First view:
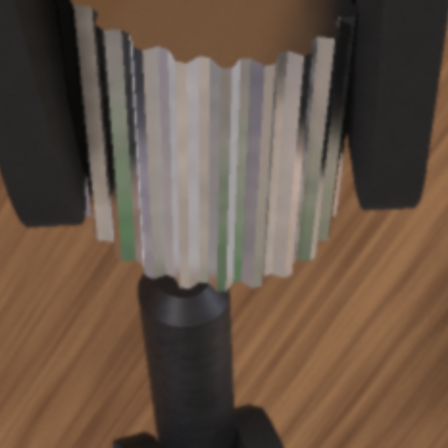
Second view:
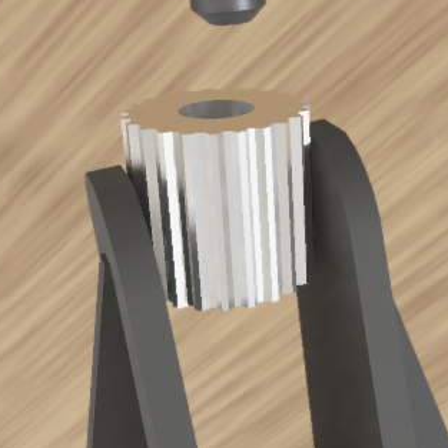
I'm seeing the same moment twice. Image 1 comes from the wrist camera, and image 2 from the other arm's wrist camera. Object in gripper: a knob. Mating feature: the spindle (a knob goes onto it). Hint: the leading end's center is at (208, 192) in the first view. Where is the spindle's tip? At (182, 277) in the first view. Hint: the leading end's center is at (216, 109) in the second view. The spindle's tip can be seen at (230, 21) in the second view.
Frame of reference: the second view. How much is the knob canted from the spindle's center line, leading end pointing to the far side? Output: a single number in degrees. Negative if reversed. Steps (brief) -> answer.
Leading end at (216, 109)
10 mm back along its center line: (223, 204)
If it were straight, that would be at (227, 203)
The difference has a component of 0.3 px to the near side
At about 3.47 px/mm, that's 0.3 / 3.47 = 0.1 mm
Its rear end leans asin(0.1 / 10) = 1° that way, so its leading end points to the far side
Answer: 1
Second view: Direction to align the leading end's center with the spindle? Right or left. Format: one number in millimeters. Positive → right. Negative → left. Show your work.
Leading end at (216, 109), spindle at (230, 21)
Gap along the axis ≈ 8.3 mm
Pushed straight on, it lands at (206, 24)
Its miss has a component of 24.1 px left
Scale that way ≈ 10.58 px/mm
Offset = 24.1 / 10.58 = 2.3 mm
Answer: 2.3
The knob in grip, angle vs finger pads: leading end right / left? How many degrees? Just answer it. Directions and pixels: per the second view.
5° right
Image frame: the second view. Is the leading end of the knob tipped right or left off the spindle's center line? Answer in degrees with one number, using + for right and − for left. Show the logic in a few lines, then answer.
Leading end at (216, 109)
10 mm back along its center line: (223, 204)
If it were straight, that would be at (227, 203)
The difference has a component of 4.9 px left
At about 9.95 px/mm, that's 4.9 / 9.95 = 0.5 mm
Its rear end leans asin(0.5 / 10) = 3° that way, so its leading end points right
Answer: 3
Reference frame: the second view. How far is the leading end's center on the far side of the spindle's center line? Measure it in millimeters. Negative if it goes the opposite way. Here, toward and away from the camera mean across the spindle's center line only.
-0.6
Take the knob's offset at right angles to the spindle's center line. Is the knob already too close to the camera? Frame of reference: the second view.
Yes
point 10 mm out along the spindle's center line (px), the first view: (173, 173)
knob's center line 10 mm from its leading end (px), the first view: (209, 69)
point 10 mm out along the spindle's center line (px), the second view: (241, 121)
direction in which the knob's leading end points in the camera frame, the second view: [-0.01, -0.95, -0.32]
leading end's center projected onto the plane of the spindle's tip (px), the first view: (213, 276)
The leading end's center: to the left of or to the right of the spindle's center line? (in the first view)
right
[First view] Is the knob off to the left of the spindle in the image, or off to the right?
It's off to the right.
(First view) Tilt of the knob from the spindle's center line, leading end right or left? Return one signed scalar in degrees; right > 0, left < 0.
-3
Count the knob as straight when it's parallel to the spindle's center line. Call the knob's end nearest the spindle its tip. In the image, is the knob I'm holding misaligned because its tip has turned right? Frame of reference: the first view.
No
